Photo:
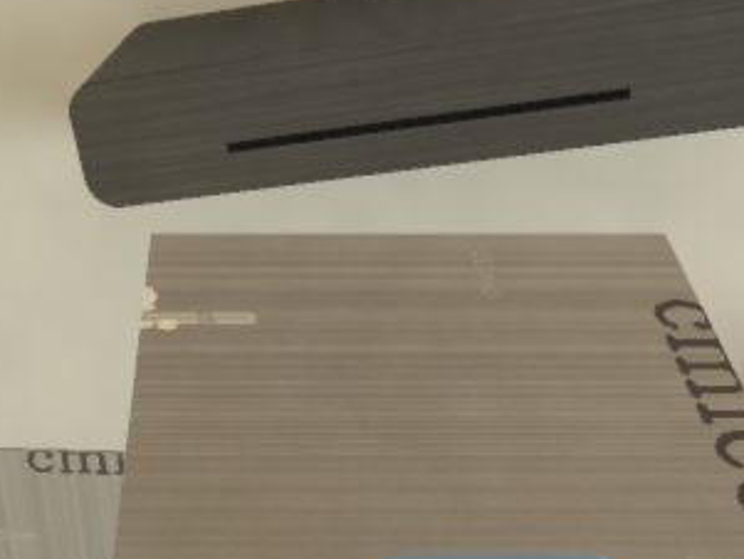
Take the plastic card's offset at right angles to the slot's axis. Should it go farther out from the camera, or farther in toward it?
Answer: Farther out from the camera, 1.2 mm.
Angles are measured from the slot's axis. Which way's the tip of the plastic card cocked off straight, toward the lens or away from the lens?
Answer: Toward
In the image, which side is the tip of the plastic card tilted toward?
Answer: Left
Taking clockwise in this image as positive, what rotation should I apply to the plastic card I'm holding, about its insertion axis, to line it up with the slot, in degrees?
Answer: -11°
